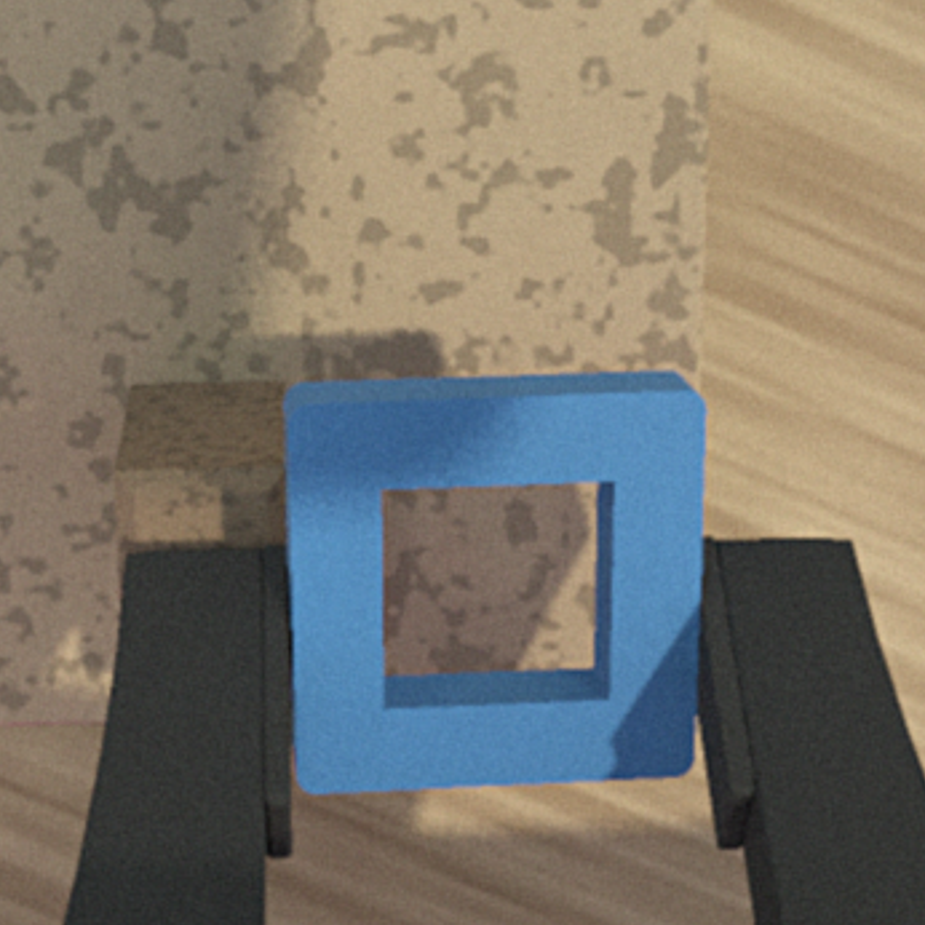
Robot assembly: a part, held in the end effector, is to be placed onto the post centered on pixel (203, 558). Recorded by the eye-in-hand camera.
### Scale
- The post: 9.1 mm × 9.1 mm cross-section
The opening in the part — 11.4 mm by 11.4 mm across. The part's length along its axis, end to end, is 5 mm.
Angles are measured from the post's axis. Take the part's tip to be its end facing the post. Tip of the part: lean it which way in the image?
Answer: Right
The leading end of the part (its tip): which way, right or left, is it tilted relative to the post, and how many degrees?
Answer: Left, 2.5°
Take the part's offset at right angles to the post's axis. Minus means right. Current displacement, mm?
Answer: -14 mm
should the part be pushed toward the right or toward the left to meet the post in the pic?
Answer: toward the left
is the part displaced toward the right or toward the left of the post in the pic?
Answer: toward the right
